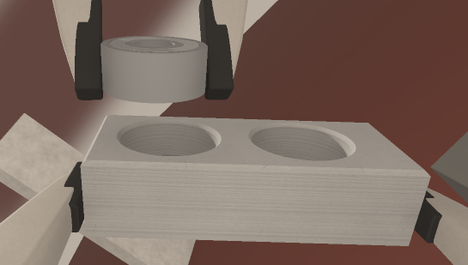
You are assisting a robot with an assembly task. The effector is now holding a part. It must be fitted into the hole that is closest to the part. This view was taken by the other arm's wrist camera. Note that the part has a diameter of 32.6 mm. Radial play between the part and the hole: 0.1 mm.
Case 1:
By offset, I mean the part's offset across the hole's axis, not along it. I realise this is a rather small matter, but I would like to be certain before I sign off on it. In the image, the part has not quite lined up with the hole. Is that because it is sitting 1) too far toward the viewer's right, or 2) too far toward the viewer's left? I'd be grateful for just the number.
2
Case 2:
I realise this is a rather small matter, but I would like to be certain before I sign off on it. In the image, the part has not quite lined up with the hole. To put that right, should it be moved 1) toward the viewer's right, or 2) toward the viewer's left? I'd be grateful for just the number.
1
